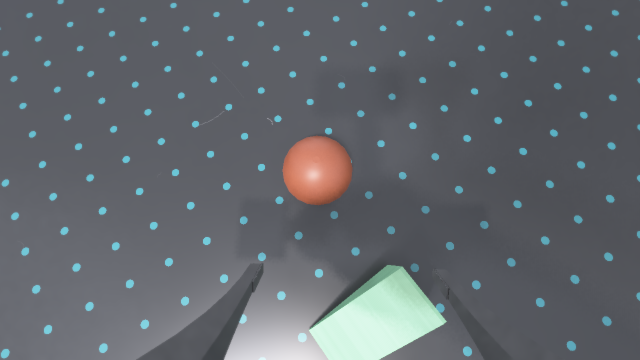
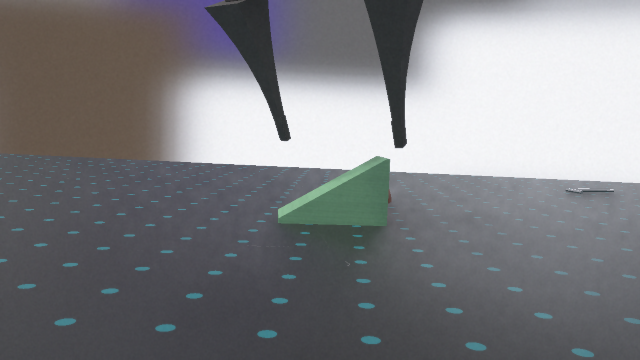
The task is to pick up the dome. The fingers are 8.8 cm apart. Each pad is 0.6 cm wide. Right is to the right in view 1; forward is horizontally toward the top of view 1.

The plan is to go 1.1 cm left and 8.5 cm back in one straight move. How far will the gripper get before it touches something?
All the way
